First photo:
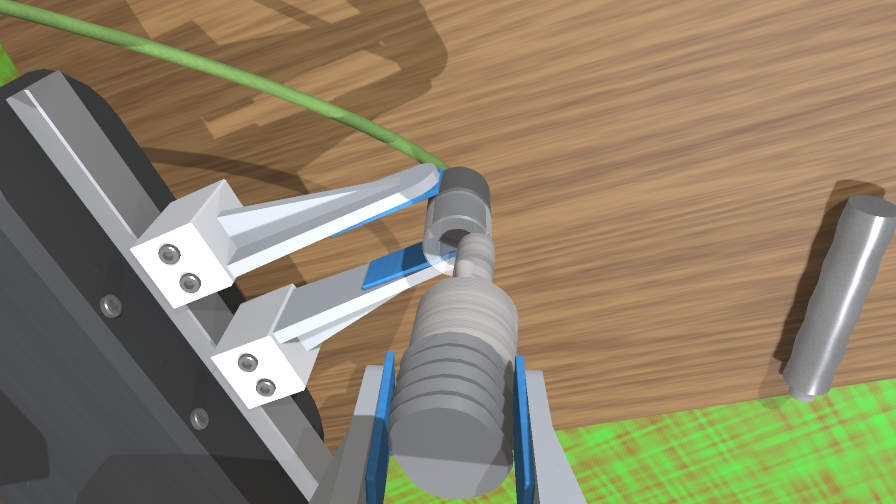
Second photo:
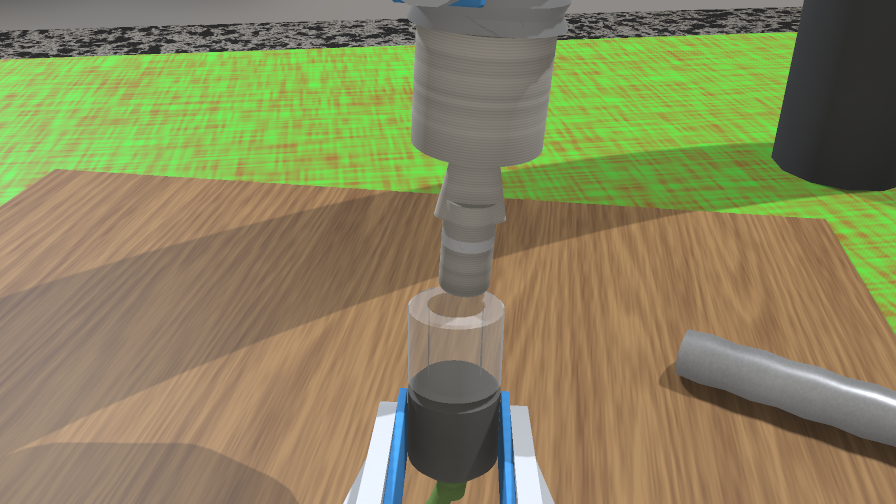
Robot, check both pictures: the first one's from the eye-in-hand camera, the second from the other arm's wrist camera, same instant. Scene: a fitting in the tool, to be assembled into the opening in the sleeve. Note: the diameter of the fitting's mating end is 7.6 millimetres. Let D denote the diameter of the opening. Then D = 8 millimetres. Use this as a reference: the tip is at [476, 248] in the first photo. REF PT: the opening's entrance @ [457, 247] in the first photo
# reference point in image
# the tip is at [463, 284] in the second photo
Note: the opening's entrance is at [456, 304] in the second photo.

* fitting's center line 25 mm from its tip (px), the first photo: [465, 327]
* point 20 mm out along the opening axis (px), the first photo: [455, 300]
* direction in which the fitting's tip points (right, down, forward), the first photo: [0.11, -0.55, 0.83]
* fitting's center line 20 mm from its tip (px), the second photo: [475, 158]
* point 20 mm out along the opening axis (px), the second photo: [459, 170]
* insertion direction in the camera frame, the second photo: [-0.02, 0.93, 0.38]
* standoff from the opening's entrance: 1.5 mm
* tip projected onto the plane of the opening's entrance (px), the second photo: [463, 293]
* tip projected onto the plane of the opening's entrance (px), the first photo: [476, 244]

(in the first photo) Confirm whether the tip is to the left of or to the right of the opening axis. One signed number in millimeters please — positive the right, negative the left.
3.9

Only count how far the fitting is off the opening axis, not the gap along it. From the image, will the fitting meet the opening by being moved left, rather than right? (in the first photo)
Yes

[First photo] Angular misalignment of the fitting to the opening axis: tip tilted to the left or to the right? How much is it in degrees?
4° right

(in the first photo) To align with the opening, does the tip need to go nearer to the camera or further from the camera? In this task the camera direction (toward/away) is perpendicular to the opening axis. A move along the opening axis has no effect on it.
further

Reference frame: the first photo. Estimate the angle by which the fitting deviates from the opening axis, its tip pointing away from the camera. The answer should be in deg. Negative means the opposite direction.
-6

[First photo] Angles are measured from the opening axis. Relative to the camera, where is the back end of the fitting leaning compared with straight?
Away from the camera
